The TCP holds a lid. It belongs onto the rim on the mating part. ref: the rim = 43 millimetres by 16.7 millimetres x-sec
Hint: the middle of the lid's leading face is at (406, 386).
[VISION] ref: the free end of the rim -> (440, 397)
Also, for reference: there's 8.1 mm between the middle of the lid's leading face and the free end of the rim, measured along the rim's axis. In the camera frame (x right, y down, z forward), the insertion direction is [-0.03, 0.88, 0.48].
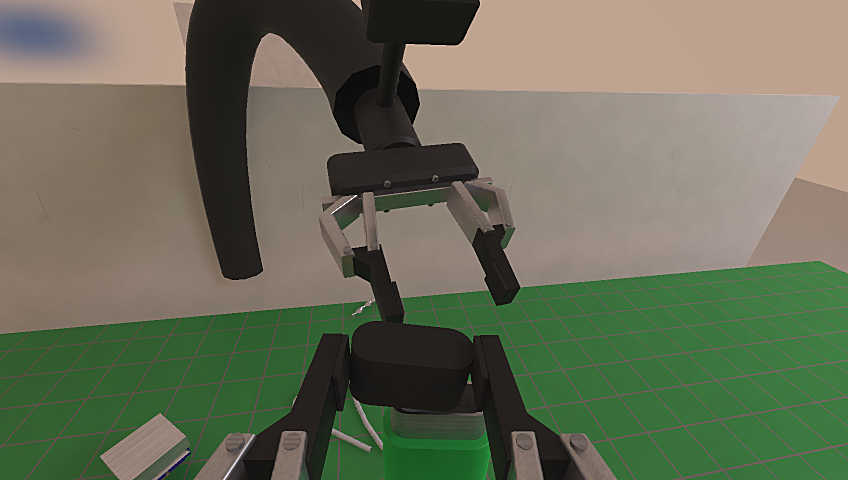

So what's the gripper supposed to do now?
Swing the lid's top 6° left, pivoting on its lower end. Shift the lid 14 mm right and 2 mm farther from the camera. Then slide it straight on.

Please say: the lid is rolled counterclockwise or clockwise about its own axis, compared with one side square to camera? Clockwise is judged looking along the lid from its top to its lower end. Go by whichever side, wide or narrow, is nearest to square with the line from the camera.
counterclockwise

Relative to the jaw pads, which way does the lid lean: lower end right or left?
left

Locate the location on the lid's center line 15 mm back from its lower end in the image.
(410, 360)

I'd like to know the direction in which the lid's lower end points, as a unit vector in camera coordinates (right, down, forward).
[-0.14, 0.86, 0.48]

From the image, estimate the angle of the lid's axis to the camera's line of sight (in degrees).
38

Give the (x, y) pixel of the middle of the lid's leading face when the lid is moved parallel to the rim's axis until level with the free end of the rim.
(406, 399)

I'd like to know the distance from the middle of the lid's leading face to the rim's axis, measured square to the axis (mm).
15
